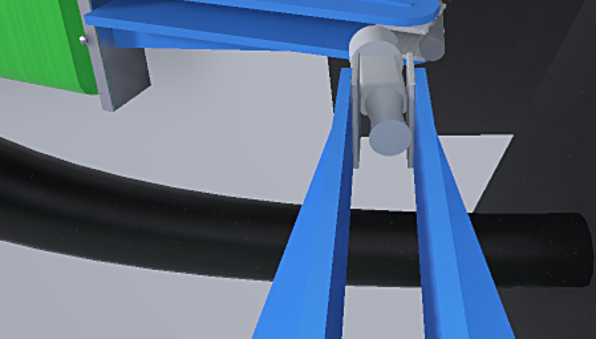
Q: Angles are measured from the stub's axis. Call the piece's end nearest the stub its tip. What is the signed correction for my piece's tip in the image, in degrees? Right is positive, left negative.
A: 9°
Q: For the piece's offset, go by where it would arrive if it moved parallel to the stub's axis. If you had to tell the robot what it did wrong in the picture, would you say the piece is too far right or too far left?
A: I'd say it's too far left.
